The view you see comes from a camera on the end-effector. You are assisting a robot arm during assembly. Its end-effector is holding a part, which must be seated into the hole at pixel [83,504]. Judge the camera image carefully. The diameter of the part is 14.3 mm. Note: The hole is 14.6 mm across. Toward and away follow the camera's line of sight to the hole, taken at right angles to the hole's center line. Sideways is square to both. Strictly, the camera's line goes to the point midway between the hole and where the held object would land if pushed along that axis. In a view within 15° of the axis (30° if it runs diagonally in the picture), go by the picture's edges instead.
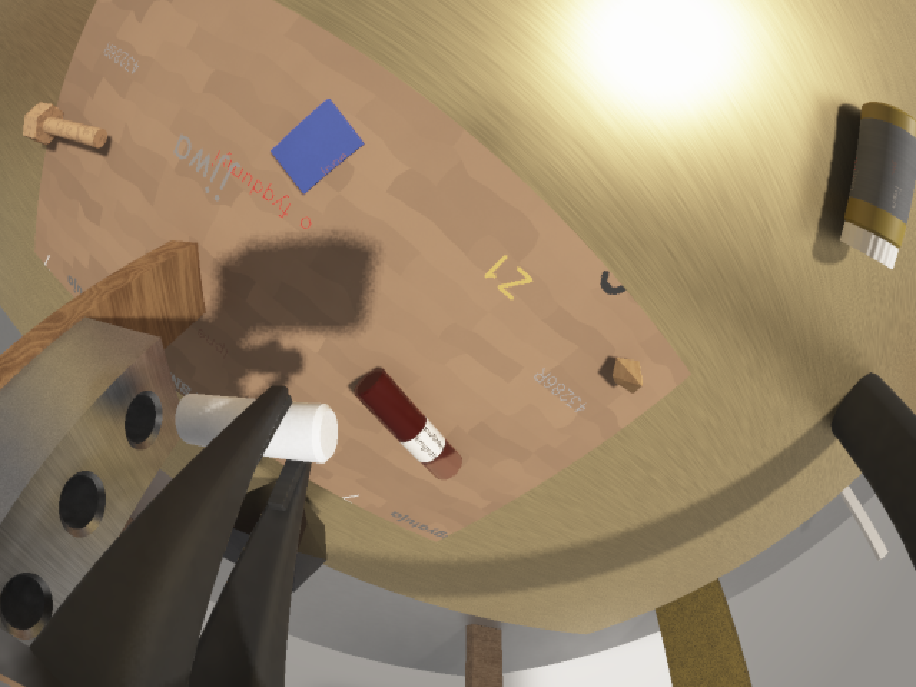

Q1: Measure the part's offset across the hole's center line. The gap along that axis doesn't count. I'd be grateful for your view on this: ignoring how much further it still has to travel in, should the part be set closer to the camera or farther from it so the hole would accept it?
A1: closer

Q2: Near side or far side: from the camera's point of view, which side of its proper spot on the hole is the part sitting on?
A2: Far side

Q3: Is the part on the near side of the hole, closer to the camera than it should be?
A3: No

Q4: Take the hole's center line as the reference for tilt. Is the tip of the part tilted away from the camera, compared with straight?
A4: Yes

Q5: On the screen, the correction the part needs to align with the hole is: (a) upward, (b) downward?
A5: (b) downward

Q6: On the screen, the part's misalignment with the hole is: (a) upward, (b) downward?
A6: (a) upward

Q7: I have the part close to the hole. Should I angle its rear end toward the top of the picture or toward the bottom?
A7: Bottom
